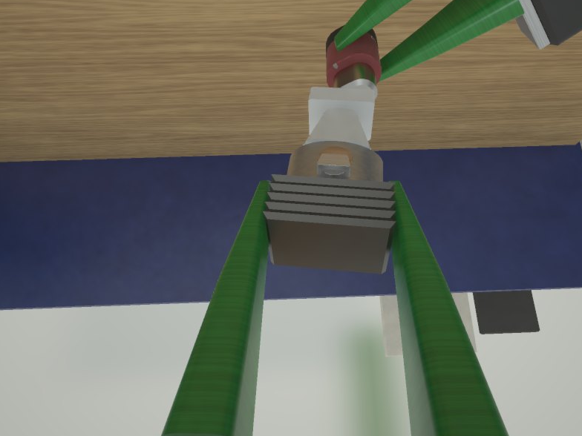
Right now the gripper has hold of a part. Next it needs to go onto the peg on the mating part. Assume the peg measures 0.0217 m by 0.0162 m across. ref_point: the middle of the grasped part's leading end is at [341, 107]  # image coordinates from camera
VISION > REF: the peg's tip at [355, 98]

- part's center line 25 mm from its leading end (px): [337, 149]
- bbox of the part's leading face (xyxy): [310, 86, 375, 128]
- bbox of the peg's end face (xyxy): [338, 85, 373, 110]
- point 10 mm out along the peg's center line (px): [356, 110]
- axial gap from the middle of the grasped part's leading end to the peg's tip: 27.2 mm
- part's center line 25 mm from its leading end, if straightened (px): [343, 147]
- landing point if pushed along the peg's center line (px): [340, 72]
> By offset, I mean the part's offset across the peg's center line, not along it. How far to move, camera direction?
15.3 mm away from the camera.
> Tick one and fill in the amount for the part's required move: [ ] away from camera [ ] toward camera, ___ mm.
Away from camera, 15.3 mm
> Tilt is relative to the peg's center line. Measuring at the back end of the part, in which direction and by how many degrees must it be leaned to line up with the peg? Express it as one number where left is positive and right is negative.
-5.5°
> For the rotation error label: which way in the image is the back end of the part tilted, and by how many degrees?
Left, 5.5°
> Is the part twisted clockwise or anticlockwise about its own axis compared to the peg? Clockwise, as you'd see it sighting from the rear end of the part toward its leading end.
clockwise
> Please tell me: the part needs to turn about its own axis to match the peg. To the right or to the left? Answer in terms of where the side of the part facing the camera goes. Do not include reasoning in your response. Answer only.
left
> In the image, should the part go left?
No
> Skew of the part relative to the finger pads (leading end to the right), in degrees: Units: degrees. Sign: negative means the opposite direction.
5.3
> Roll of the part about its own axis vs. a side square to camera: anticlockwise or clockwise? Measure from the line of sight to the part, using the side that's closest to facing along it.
anticlockwise
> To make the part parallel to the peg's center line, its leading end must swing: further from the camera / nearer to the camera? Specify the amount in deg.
1.8 degrees further
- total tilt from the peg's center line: 5.8 degrees
